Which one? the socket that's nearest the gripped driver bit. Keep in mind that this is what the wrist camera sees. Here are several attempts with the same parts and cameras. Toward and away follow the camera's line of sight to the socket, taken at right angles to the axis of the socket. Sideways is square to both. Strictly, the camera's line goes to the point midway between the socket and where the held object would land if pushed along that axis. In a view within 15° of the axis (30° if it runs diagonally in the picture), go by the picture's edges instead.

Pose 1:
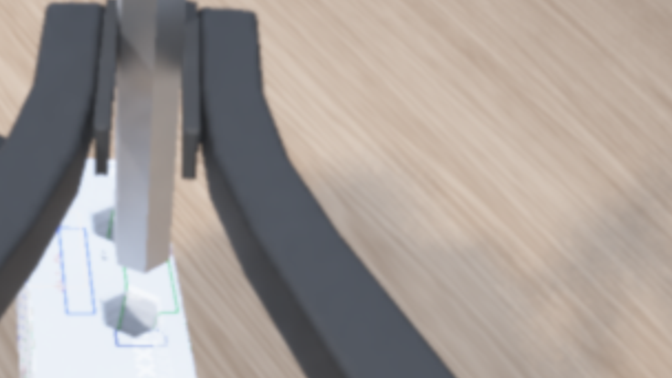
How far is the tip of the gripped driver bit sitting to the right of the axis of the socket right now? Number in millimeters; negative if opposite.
-0.5
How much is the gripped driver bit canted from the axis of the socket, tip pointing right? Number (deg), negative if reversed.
7
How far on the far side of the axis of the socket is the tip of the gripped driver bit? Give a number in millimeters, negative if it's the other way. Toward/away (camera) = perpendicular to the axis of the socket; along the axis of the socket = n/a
1.6
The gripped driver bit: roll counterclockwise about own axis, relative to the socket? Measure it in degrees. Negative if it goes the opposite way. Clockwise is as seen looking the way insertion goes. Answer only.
0
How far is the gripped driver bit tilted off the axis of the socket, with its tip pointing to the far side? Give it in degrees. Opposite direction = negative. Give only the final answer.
2
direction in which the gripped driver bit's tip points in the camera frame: [-0.04, 0.78, 0.62]

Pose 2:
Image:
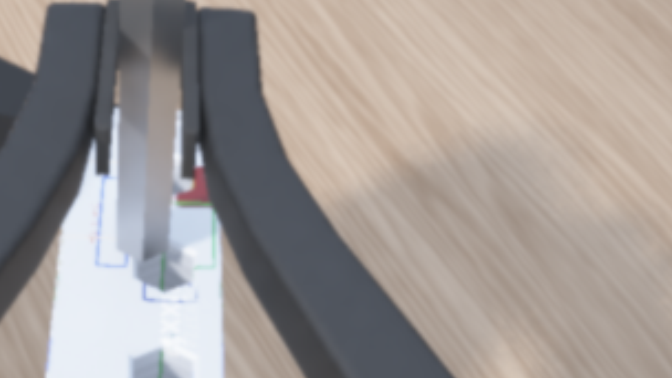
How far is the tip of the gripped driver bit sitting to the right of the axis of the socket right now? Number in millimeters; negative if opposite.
-3.8
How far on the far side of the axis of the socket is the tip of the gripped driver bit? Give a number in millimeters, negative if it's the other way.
4.4
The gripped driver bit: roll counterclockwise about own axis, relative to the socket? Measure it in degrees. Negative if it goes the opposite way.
2
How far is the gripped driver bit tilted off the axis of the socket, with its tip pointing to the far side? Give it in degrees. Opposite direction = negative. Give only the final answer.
3
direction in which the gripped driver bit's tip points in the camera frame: [-0.04, 0.73, 0.68]

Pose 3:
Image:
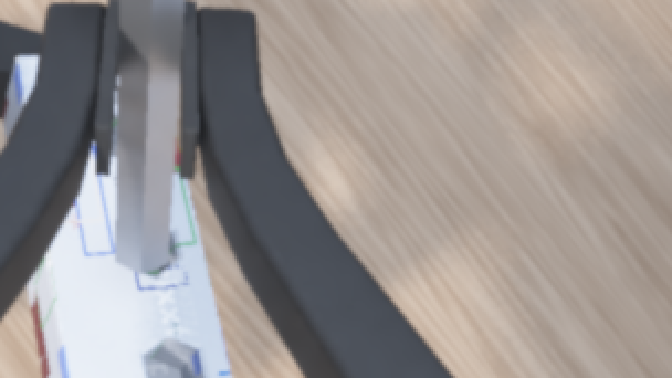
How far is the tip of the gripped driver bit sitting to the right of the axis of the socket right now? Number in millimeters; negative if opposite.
-0.5
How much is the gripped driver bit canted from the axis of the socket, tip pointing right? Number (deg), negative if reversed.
18
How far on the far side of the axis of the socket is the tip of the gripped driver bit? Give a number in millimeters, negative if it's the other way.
-3.1
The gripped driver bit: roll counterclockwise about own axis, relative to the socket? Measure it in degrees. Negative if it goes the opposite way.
-15
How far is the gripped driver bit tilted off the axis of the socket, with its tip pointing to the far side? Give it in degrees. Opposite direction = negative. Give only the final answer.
-11
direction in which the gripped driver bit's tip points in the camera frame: [-0.04, 0.78, 0.62]

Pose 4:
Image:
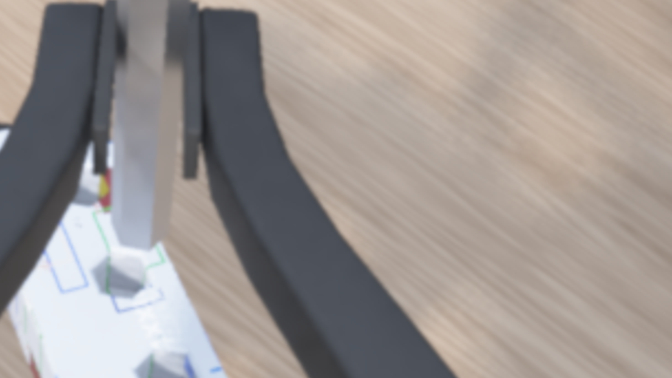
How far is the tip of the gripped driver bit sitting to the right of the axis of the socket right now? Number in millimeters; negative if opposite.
2.3
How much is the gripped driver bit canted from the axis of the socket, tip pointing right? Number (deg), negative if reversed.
2
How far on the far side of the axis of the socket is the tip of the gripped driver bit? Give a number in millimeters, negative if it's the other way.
1.0
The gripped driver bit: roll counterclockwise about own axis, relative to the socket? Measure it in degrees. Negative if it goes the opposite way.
-2
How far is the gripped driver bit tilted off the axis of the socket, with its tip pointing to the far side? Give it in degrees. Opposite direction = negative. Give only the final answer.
1
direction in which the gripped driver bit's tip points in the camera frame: [-0.05, 0.70, 0.72]

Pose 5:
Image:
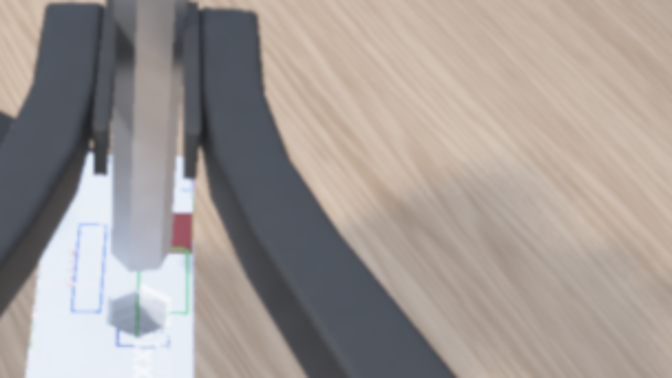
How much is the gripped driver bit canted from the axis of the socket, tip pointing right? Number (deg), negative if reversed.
0
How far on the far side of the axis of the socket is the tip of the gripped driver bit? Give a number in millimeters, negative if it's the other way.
4.4
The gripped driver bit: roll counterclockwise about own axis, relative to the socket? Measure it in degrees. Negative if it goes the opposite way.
-20
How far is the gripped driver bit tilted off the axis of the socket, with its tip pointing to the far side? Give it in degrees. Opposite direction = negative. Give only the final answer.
0
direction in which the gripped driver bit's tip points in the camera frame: [-0.04, 0.78, 0.62]

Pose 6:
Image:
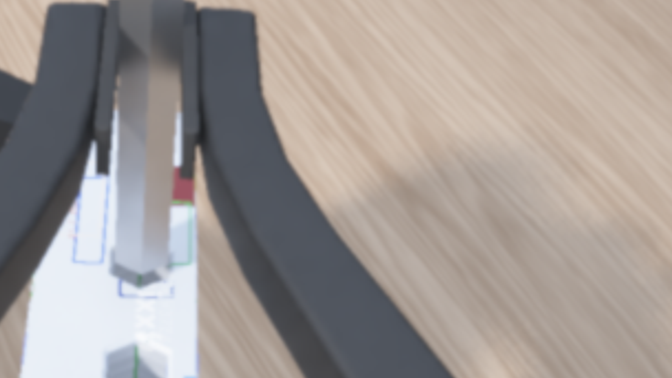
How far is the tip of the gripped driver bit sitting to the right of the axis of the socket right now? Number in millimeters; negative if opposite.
0.0
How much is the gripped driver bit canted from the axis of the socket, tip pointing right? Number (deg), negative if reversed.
0
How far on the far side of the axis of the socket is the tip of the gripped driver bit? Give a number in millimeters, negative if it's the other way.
0.0
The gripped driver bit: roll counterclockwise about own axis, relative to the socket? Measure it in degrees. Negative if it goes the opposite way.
0
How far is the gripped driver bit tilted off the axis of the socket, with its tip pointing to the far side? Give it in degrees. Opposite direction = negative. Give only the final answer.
0
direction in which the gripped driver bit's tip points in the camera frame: [-0.04, 0.78, 0.62]

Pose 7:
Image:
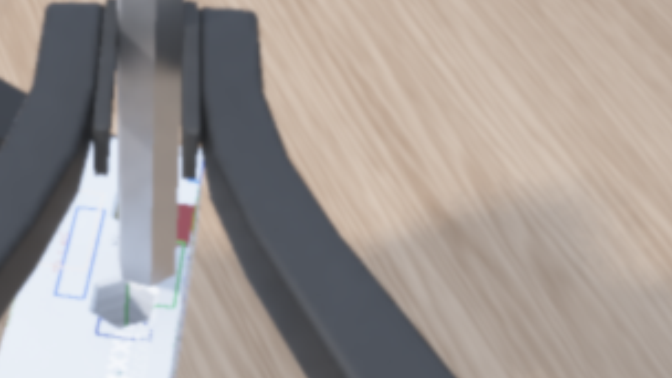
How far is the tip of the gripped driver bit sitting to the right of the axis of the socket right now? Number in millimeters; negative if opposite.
3.2
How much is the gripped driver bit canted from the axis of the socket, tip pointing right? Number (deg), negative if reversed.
1
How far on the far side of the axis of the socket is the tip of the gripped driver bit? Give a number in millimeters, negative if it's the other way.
4.2
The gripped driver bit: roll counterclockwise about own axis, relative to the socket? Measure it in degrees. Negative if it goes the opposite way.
15
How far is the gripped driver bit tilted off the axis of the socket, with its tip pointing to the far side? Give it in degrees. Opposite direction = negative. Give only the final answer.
-5
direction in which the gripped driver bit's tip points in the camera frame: [-0.02, 0.83, 0.55]

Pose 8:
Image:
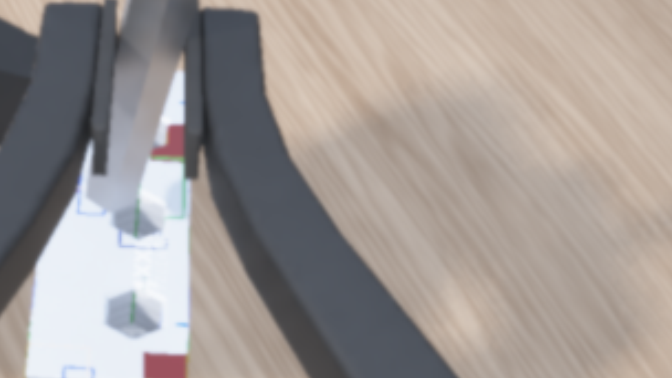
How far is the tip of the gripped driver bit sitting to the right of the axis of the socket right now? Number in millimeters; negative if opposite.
-5.2
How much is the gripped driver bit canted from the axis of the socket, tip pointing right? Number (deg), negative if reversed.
-6
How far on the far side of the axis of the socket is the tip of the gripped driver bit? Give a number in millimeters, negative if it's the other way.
-3.8
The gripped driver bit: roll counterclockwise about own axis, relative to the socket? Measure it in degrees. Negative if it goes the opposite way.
0
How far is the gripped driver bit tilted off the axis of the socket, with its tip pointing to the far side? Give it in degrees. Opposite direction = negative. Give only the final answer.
13
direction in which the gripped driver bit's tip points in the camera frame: [-0.16, 0.54, 0.83]
